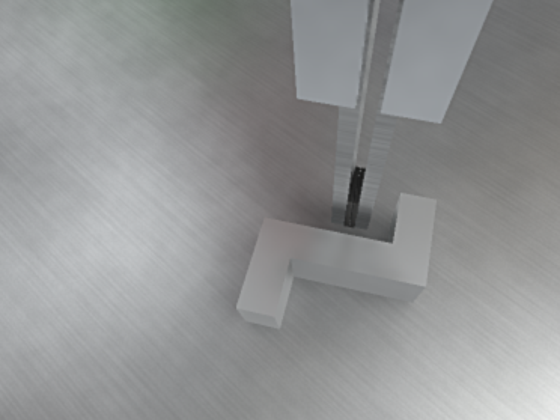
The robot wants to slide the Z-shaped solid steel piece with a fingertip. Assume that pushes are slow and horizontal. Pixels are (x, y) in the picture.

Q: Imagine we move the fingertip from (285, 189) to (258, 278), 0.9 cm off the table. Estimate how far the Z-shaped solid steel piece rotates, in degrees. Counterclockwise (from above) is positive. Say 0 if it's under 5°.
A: 33
